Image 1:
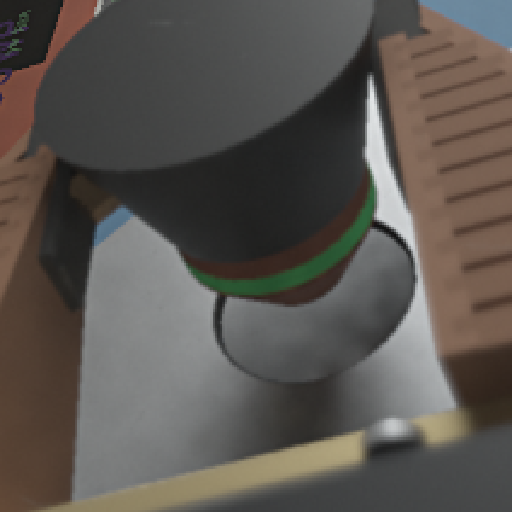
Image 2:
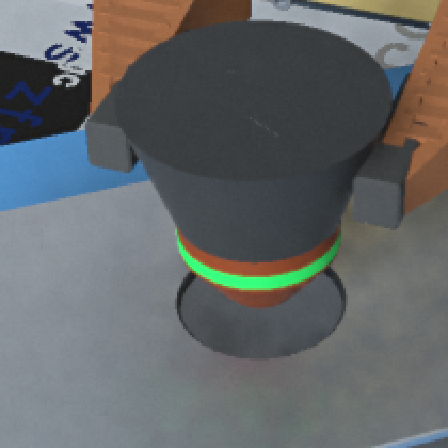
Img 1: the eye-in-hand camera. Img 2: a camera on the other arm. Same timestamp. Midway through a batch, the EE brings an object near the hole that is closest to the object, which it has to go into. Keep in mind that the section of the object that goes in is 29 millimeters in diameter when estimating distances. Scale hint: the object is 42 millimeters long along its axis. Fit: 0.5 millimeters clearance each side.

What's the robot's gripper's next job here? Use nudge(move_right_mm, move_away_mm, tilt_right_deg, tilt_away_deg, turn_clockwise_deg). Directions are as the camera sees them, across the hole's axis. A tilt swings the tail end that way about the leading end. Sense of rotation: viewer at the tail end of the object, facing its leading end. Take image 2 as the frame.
nudge(0.0, 0.3, 0, 0, 0)
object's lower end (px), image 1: [302, 269]
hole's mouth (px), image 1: [312, 291]
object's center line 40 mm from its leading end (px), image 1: [203, 53]
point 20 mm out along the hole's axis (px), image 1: [266, 192]
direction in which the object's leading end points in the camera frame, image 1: [0.35, 0.82, 0.46]
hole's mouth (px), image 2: [261, 299]
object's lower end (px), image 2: [261, 283]
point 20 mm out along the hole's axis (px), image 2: [259, 215]
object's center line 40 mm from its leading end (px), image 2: [254, 103]
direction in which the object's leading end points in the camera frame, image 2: [-0.01, 0.74, 0.67]
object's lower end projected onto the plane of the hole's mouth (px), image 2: [261, 300]
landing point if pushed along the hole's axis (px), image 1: [311, 289]
